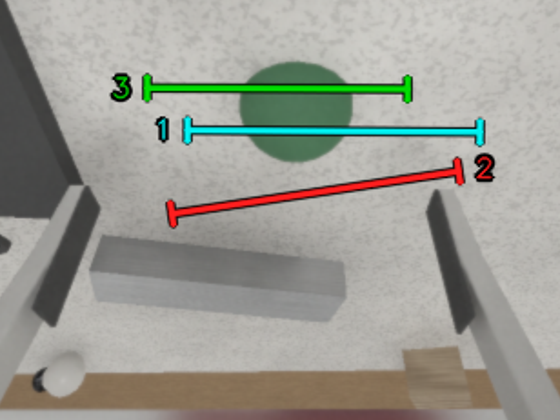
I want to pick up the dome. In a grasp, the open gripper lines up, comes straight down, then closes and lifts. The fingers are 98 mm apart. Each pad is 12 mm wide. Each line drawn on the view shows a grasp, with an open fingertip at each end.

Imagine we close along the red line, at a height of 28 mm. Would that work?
No
